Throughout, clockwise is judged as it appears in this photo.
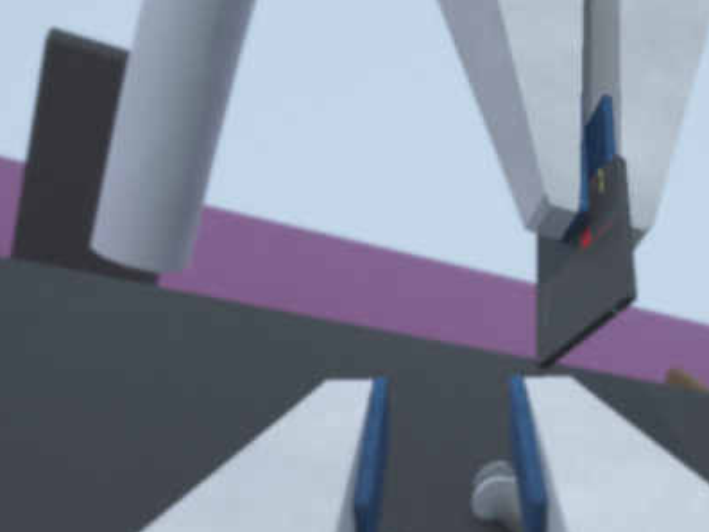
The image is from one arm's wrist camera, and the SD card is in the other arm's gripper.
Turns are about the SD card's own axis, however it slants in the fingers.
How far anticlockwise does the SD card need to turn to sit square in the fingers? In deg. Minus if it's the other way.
14

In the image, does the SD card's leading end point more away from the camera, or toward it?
toward
